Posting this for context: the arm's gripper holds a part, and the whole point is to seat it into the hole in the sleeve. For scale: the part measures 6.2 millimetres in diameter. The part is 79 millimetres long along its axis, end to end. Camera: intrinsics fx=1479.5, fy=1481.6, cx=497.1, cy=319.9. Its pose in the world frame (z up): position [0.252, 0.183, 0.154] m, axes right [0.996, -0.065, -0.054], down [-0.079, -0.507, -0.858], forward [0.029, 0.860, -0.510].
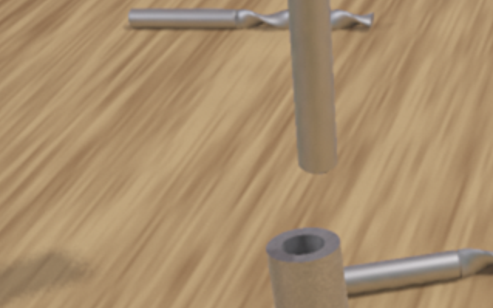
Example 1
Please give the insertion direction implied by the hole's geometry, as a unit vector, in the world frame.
[0.00, 0.00, -1.00]
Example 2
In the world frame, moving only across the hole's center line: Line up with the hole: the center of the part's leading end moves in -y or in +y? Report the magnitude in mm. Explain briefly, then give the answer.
Move right ≈ -4.0 mm, along [0.99, 0.10, 0.00]
Move away from the camera ≈ 6.6 mm, along [-0.10, 0.99, 0.00]
y: -4.0 × 0.1 + 6.6 × 0.99 = 6.1 mm
=> +y, 6.1 mm
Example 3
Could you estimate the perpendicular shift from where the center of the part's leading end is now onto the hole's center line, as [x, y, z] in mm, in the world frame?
[-4.6, 6.2, 0.0]
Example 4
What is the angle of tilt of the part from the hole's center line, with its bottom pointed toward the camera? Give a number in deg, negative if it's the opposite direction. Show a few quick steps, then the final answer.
Bottom at (318, 165)
20 mm back along its center line: (311, 49)
If it were straight, that would be at (302, 43)
The difference has a component of 5.9 px toward the camera
At about 2.31 px/mm, that's 5.9 / 2.31 = 2.6 mm
Its upper end leans asin(2.6 / 20) = 7° that way, so its bottom points away from the camera
=> -7
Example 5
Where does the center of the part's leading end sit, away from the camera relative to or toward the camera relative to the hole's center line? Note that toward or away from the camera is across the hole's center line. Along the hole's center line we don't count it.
toward
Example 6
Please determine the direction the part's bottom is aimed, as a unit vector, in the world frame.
[-0.07, 0.12, -0.99]
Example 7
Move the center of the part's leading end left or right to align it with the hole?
left
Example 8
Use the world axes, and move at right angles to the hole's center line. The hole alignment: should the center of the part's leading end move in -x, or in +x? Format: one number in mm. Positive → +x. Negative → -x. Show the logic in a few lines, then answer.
Move right ≈ -4.0 mm, along [0.99, 0.10, 0.00]
Move away from the camera ≈ 6.6 mm, along [-0.10, 0.99, 0.00]
x: -4.0 × 0.99 + 6.6 × -0.1 = -4.6 mm
=> -4.6
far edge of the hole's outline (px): (302, 234)
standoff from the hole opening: 16.7 mm
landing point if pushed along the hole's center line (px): (330, 260)
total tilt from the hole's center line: 8°
